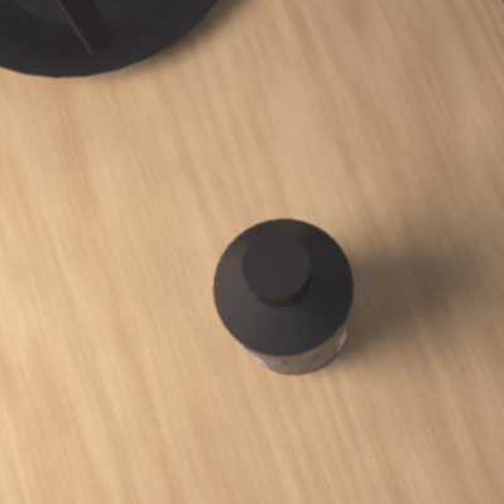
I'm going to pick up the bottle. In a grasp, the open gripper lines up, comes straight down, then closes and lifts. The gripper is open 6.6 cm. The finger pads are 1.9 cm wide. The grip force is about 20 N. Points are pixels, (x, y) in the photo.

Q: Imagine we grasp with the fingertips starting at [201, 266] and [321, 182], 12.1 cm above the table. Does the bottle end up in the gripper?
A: No
